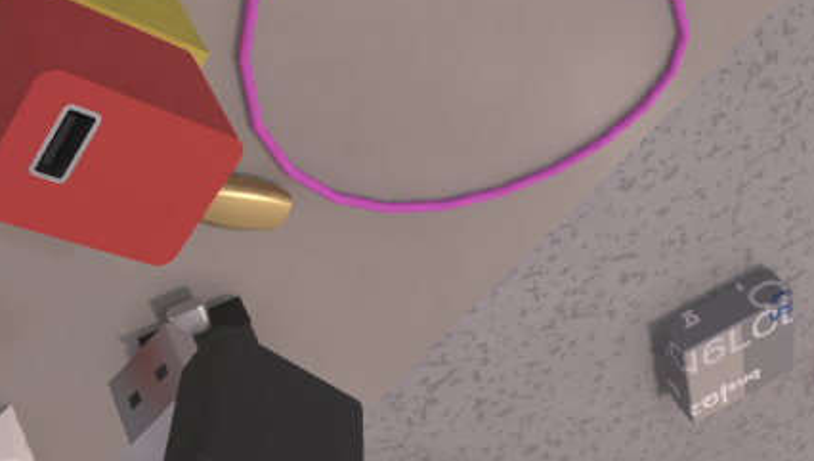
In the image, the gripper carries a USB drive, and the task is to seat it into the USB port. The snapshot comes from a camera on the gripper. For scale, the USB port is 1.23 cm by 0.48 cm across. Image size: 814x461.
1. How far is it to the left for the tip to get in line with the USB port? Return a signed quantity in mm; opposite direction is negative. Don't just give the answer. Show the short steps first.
Tip at (148, 356), USB port at (65, 144)
Gap along the axis ≈ 50.5 mm
Pushed straight in, it lands at (69, 140)
Its miss has a component of 5.0 px to the right
Scale that way ≈ 6.47 px/mm
Offset = 5.0 / 6.47 = 0.8 mm
Answer: 0.8

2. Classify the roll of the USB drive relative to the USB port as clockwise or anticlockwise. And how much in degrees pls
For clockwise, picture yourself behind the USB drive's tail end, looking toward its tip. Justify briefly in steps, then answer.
Across its tip, its midline runs from (119, 386) to (178, 326)
Matched to the USB port, that would run from (125, 388) to (172, 324)
So it's rolled about 8° clockwise
Answer: clockwise, 8 deg

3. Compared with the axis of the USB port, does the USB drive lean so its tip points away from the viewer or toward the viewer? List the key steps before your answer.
If it were straight, the USB drive would be seen about 46° from end-on
It's seen about 51° from end-on
Its tail end leans 51 - 46 = 5° away from the viewer, so its tip points toward the viewer
Answer: toward
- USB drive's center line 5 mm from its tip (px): (160, 385)
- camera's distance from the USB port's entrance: 18.9 cm
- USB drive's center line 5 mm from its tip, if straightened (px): (158, 383)
